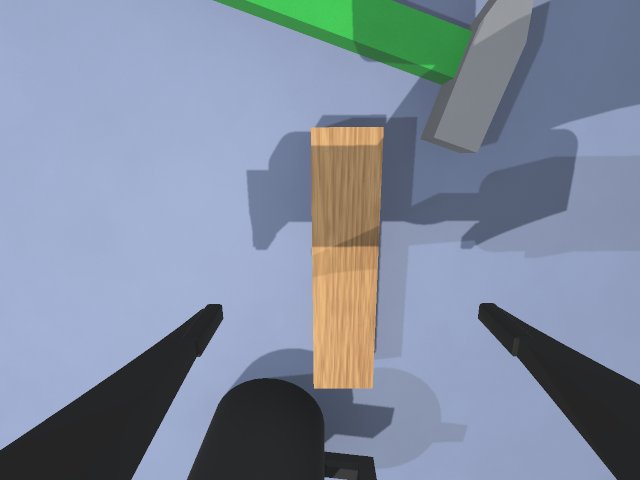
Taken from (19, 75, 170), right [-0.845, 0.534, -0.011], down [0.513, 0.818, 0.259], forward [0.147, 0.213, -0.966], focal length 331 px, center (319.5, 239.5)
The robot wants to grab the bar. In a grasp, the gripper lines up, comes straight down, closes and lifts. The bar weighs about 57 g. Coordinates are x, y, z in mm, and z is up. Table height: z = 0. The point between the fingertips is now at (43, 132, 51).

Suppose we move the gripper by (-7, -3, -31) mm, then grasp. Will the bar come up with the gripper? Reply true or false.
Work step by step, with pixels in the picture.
Open fingertips: (249, 269) and (459, 267)
Their height above the table: 19 mm
Way in: clear.
The fingers overlap it by 5 mm from their tips.
Width at the pads: 30 mm
Once gripped, the pads press on it head-on.
Weight: about 57 g
Center of mass: (343, 263), 0 mm horizontally from the middle of where it's gripped
The pads can hold that.
Answer: true
